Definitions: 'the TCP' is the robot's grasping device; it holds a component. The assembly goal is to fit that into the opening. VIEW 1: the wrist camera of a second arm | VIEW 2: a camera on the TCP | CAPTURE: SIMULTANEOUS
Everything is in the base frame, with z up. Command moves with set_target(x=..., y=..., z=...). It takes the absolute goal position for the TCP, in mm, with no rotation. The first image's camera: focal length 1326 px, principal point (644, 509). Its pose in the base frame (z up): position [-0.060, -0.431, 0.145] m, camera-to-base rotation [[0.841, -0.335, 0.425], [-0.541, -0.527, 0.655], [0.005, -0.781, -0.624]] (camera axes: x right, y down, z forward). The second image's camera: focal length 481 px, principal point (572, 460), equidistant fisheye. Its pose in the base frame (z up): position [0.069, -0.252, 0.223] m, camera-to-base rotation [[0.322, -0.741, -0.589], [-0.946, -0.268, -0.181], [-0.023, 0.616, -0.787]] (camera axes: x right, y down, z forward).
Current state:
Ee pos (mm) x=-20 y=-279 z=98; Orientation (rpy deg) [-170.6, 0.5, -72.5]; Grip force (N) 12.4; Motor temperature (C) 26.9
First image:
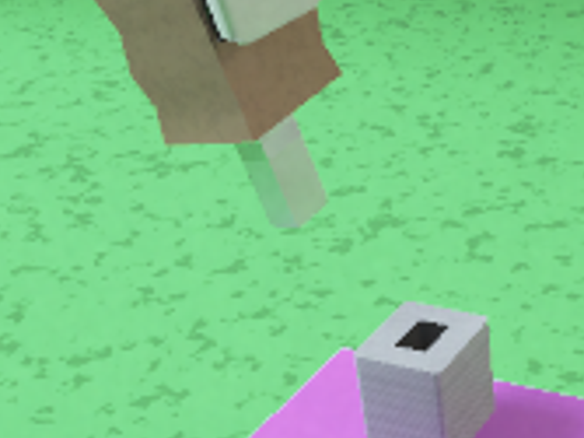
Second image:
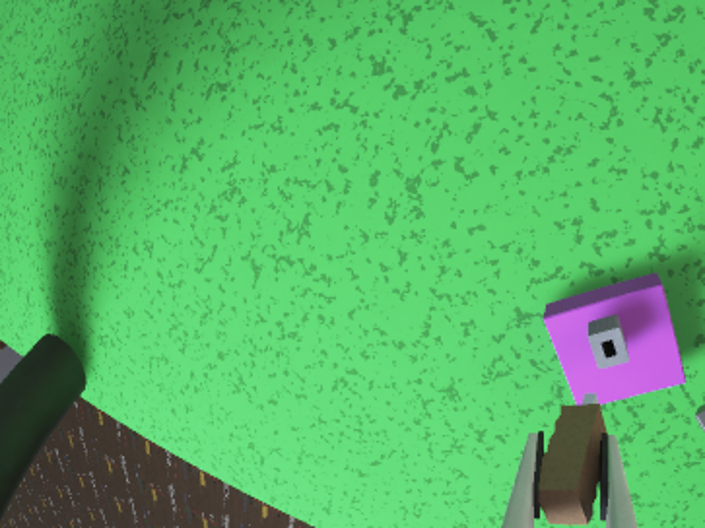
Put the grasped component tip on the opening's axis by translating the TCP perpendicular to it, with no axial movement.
set_target(x=-7, y=-281, z=98)

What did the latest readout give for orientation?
[-170.6, 0.5, -72.5]

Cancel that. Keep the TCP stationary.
set_target(x=-20, y=-279, z=98)
